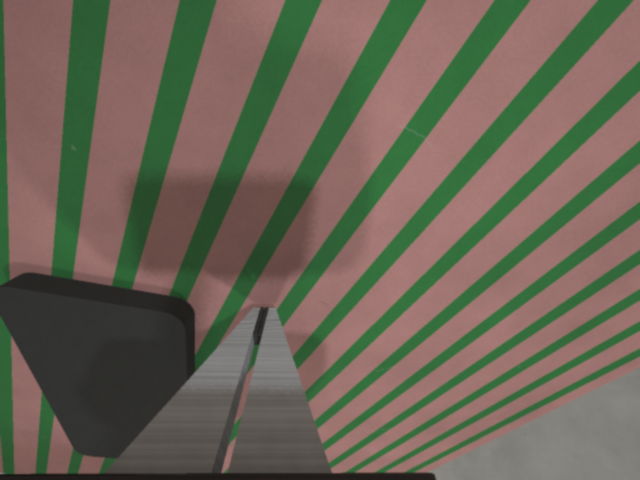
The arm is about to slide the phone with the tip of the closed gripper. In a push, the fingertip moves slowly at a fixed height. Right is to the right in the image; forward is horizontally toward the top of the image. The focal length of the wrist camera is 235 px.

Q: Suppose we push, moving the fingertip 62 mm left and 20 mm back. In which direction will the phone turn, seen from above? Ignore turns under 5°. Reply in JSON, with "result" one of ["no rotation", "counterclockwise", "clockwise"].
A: {"result": "counterclockwise"}

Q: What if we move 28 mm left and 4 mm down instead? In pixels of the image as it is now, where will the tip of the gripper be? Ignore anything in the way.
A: [208, 305]

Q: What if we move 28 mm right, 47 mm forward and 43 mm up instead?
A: [335, 299]

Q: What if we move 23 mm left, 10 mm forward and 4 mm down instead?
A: [213, 290]
